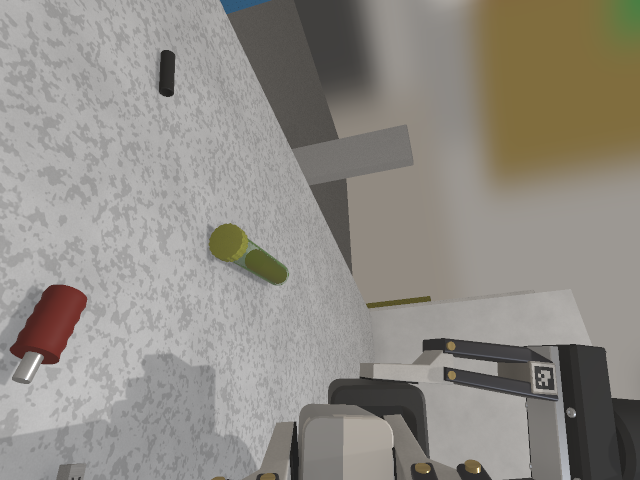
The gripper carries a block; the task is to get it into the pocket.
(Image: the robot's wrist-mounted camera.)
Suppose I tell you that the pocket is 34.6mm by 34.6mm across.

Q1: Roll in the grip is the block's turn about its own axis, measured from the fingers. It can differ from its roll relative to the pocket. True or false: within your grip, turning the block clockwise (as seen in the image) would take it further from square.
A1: True
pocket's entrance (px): (381, 445)
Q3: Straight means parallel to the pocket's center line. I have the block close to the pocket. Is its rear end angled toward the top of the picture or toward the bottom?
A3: Top
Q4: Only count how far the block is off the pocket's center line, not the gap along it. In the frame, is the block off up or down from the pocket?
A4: up
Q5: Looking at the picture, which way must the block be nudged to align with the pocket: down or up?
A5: Down
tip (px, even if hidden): (331, 440)
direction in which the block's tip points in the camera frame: [-0.08, 0.32, 0.95]
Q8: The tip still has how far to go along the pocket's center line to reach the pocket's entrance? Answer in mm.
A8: Hard to tell from nearly end-on: roughly 0 to 5 mm. A look from the side would help.
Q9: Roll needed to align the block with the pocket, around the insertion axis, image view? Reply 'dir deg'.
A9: ccw 2
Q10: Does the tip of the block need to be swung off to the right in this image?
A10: Yes.
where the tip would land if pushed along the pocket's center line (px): (331, 439)
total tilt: 5°
